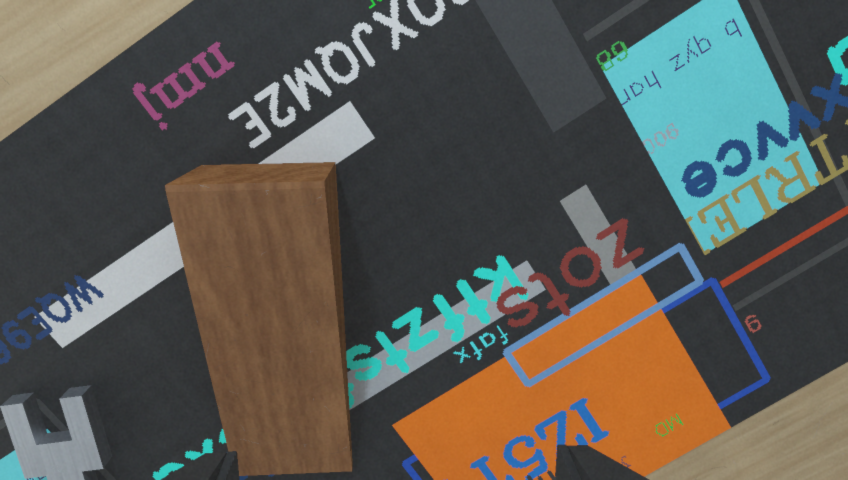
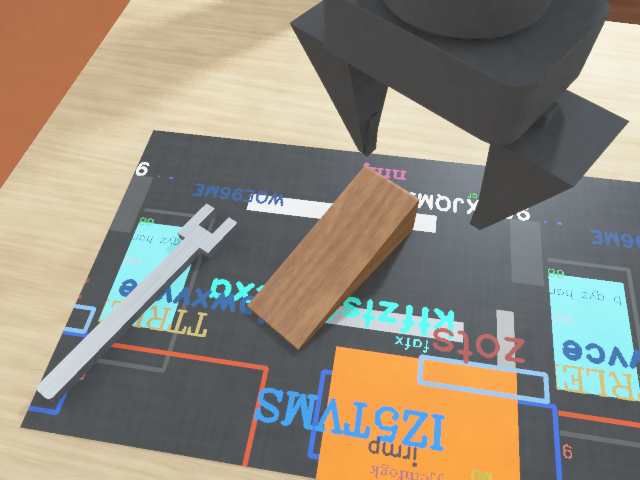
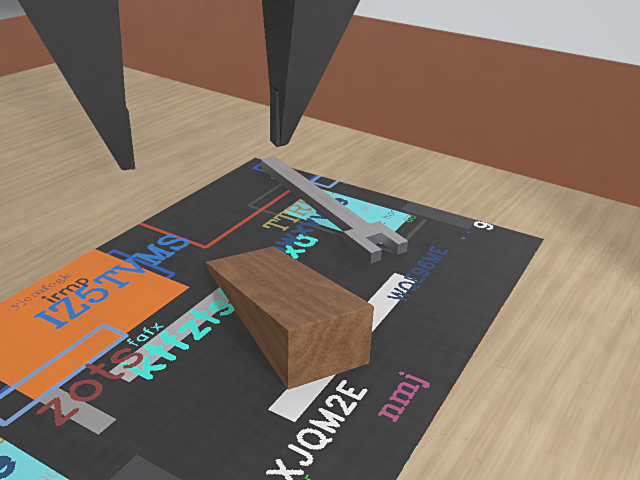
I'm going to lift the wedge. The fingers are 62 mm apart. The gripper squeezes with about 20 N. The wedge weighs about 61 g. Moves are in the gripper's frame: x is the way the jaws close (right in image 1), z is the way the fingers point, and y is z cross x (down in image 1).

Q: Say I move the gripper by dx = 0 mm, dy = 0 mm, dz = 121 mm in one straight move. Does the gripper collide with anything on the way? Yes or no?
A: Yes

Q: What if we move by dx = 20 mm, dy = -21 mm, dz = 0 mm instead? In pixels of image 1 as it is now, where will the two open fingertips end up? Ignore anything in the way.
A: [339, 366] and [666, 361]

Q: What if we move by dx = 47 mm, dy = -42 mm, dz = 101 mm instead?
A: [443, 167] and [628, 167]
